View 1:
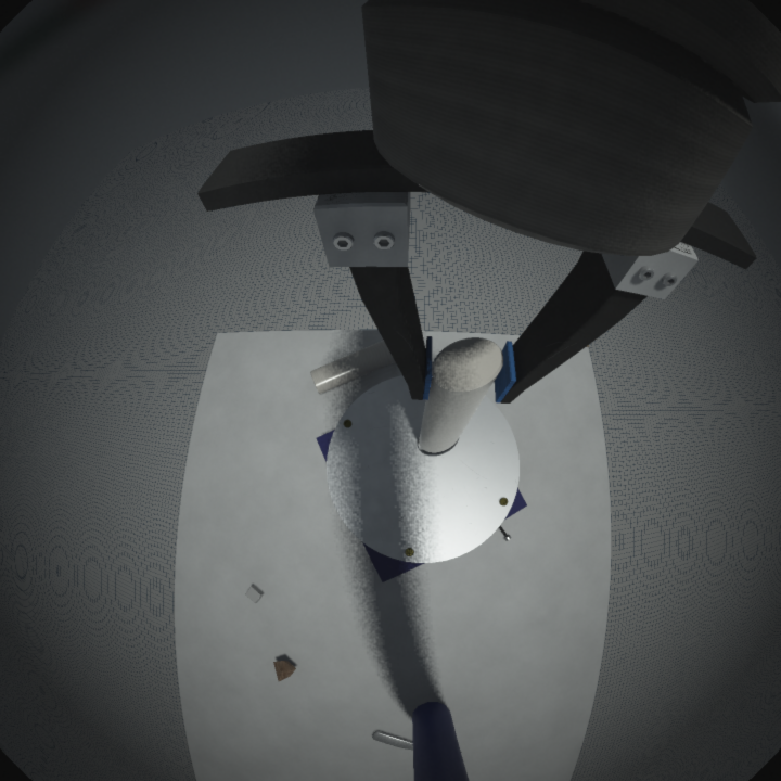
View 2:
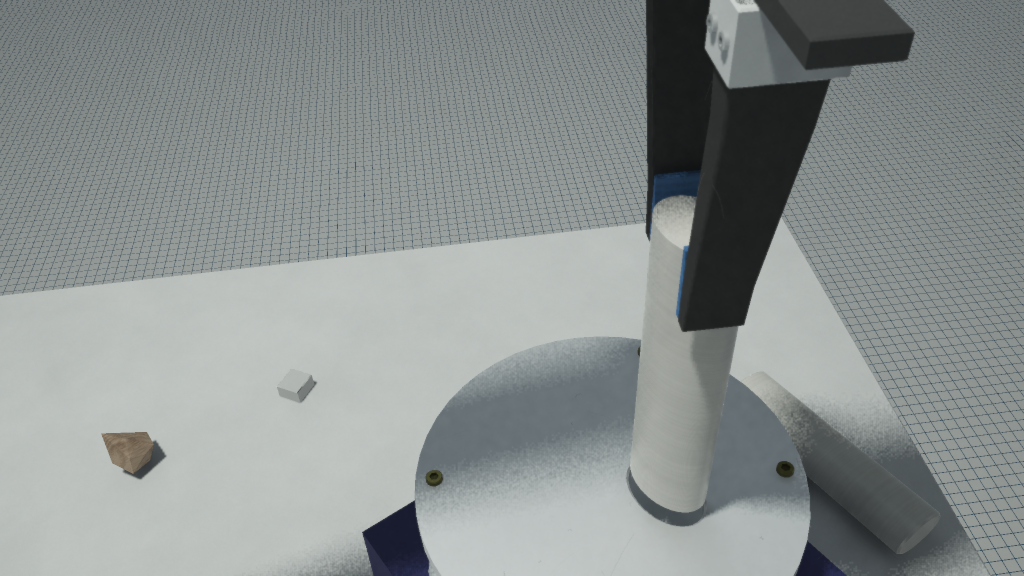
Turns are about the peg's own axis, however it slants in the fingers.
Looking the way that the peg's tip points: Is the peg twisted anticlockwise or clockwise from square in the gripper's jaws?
anticlockwise
